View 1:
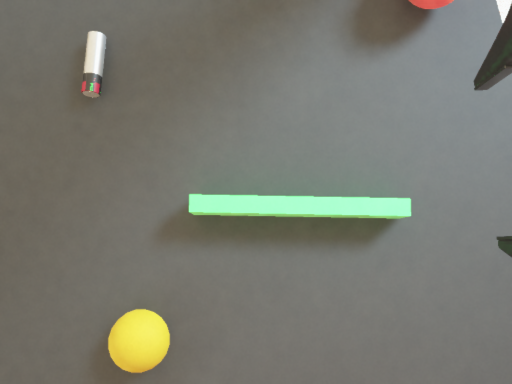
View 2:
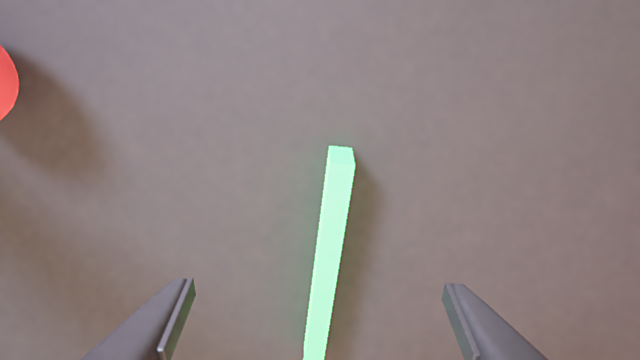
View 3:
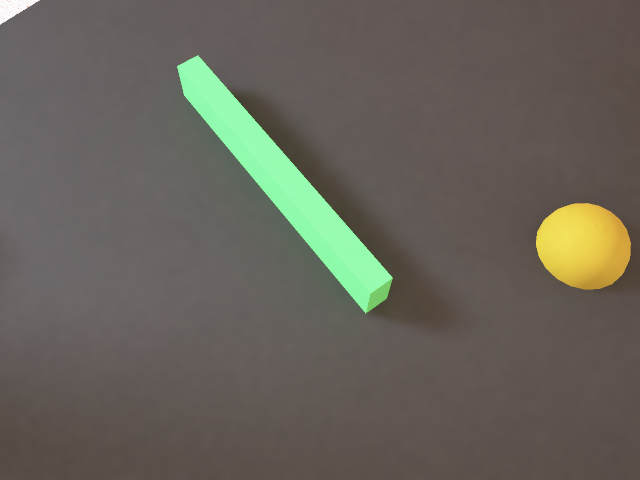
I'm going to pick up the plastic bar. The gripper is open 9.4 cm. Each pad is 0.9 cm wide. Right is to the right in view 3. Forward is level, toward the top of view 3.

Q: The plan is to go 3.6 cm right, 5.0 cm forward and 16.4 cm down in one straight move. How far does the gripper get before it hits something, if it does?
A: About 16.6 cm
